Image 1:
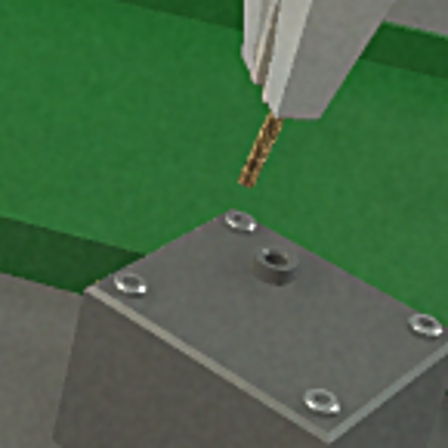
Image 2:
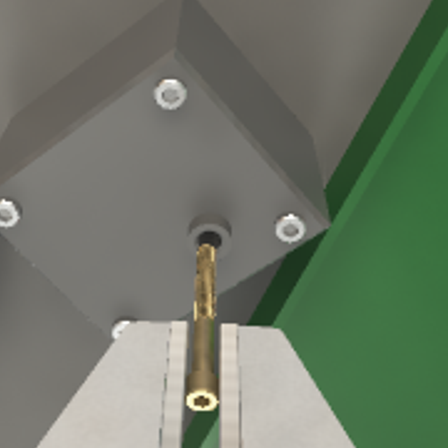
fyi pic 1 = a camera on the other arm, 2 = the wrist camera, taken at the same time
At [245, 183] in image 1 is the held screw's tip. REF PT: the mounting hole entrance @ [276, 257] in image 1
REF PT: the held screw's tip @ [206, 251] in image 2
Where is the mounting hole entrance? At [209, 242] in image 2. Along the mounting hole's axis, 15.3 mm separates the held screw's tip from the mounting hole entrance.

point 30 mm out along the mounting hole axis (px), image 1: [317, 111]
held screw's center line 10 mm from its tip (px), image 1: [268, 135]
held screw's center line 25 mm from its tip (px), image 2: [201, 394]
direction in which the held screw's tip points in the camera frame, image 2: [0.04, -0.52, 0.85]
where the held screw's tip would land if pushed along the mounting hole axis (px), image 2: [208, 197]
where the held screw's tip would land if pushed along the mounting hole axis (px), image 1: [226, 256]
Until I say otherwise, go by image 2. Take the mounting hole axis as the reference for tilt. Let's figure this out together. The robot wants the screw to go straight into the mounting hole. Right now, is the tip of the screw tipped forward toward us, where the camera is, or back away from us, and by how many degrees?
Forward toward us, 10 degrees.
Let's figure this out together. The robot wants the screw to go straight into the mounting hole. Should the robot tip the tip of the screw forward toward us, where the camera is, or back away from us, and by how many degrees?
Back away from us, 10 degrees.
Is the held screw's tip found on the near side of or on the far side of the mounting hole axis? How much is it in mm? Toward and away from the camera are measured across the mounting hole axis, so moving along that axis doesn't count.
near side, 9.5 mm
